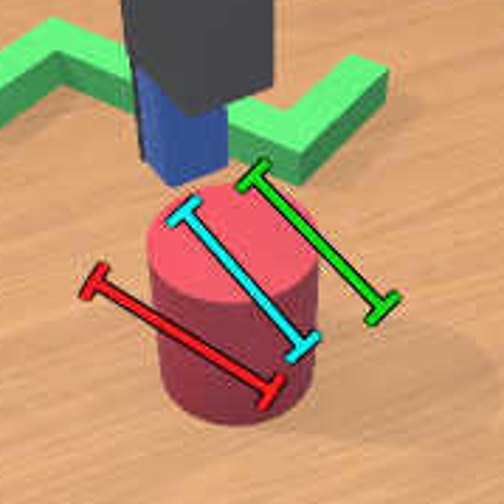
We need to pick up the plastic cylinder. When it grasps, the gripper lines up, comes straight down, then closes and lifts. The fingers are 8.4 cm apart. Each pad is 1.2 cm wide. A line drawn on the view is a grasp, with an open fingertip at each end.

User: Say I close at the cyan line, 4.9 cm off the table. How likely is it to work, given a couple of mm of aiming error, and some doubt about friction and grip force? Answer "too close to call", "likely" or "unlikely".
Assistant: likely
